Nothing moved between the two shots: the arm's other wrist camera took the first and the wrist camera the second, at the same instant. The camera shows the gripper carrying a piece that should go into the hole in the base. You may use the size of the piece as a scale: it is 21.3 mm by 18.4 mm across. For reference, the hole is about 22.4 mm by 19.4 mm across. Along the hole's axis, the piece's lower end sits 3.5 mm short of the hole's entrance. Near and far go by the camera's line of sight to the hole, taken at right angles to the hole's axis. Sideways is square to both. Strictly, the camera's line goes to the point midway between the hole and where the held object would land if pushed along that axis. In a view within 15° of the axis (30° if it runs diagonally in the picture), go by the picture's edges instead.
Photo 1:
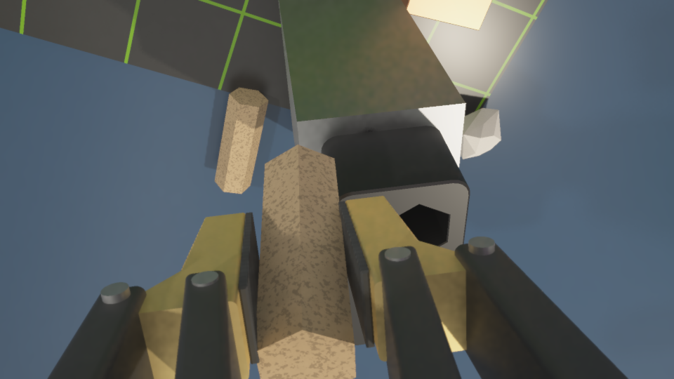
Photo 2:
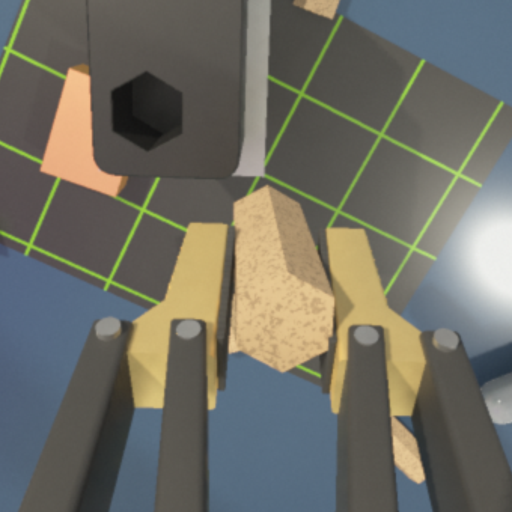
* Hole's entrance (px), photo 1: (417, 232)
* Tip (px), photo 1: (301, 177)
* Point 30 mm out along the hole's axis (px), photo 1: (444, 306)
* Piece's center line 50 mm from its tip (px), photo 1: (305, 326)
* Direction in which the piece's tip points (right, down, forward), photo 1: [-0.07, -0.62, 0.78]
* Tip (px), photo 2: (266, 221)
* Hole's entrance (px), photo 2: (147, 112)
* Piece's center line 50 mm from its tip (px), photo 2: (281, 301)
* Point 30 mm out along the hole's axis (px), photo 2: (121, 134)
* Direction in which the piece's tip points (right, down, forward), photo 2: [-0.07, -0.27, 0.96]
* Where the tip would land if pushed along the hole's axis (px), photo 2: (266, 217)
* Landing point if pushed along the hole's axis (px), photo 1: (300, 169)
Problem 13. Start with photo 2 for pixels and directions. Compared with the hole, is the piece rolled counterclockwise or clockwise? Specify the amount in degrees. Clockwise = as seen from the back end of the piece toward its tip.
0 degrees
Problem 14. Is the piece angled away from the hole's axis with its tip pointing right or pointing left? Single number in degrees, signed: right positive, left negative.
-3
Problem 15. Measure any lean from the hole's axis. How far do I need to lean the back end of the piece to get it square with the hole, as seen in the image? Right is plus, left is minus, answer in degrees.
-3°
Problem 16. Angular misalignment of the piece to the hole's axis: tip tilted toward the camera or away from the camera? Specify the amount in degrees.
Away, 2 degrees
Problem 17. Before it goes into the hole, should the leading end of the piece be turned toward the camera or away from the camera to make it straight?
toward
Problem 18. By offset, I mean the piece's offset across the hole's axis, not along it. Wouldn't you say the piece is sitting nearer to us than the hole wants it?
No
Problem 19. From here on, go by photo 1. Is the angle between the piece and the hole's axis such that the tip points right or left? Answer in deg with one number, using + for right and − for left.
4
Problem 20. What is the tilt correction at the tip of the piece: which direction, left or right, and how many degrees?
Left, 4°
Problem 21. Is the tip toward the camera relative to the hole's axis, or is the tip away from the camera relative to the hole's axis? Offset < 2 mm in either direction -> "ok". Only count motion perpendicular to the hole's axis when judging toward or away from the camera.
Toward
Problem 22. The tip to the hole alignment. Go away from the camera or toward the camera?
Away
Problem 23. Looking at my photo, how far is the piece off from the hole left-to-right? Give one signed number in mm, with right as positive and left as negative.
-28 mm
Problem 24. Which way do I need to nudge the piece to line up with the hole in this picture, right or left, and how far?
Right, 28 mm
